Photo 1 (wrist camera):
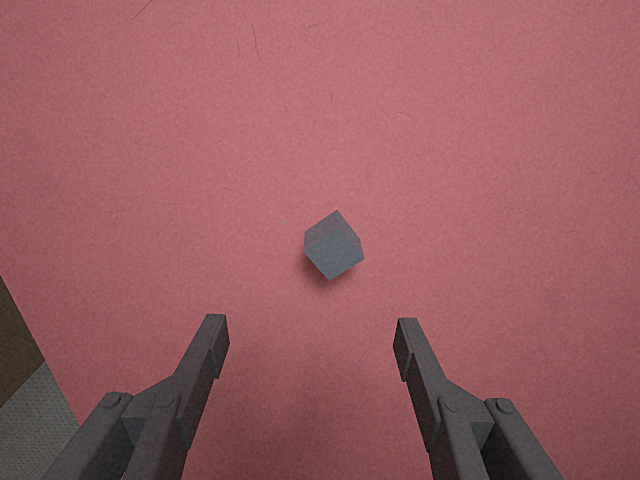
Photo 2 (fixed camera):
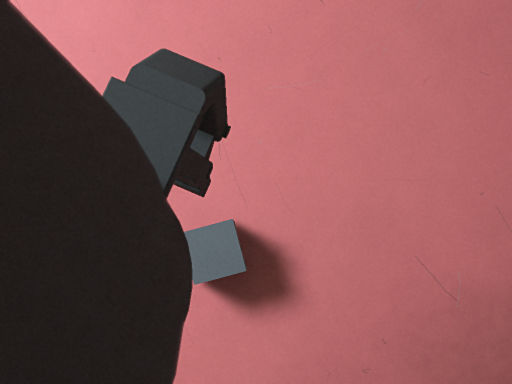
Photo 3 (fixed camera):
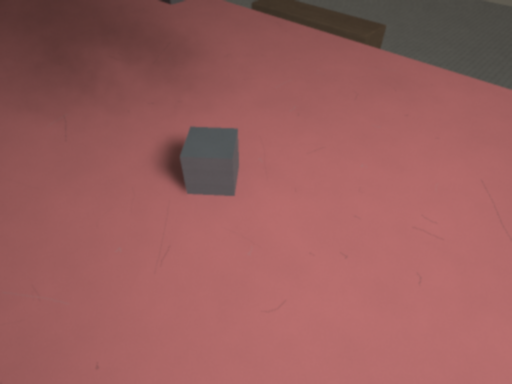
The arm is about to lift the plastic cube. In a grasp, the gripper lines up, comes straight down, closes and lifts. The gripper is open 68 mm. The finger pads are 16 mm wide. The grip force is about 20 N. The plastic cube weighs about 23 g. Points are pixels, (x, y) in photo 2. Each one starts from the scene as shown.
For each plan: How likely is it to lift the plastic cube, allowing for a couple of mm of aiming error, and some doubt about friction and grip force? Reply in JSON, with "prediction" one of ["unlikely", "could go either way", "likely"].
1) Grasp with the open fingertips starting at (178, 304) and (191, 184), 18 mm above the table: {"prediction": "could go either way"}
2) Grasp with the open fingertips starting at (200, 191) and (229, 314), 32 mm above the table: {"prediction": "unlikely"}
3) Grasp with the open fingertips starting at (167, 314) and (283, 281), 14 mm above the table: {"prediction": "unlikely"}
